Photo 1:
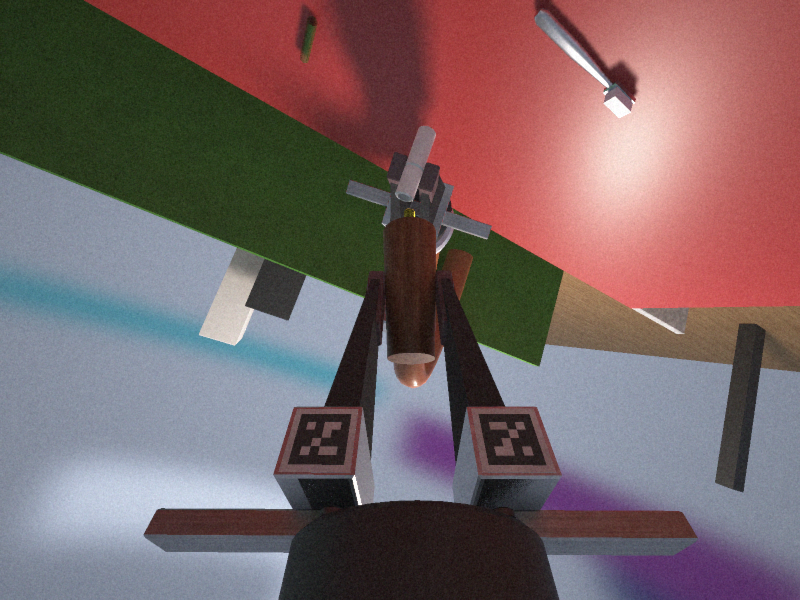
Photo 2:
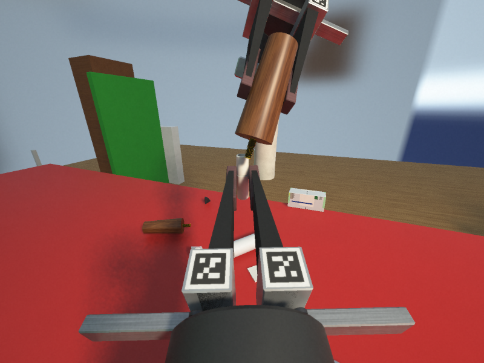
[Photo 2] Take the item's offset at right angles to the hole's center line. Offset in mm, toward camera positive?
12 mm
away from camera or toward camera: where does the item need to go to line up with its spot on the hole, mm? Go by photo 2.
away from camera, 12 mm
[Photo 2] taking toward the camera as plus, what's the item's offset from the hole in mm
+12 mm
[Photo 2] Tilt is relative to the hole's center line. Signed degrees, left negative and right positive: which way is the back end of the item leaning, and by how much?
+18°
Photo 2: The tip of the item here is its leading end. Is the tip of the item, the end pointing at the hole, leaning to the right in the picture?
No
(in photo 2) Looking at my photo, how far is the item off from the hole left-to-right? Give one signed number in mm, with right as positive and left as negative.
+4 mm
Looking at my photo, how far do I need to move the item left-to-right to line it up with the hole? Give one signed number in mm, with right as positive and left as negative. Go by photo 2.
-4 mm
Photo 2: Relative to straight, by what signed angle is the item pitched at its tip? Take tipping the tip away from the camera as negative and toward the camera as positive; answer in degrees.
+18°
